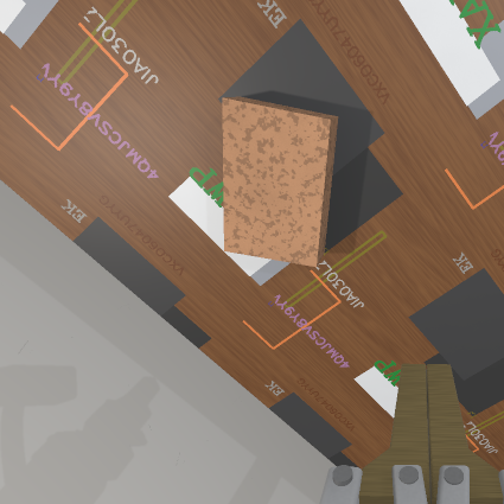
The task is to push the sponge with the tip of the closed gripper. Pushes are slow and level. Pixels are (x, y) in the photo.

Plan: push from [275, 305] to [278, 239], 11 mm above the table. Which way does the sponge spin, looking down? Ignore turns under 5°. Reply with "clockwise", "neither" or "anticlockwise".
neither
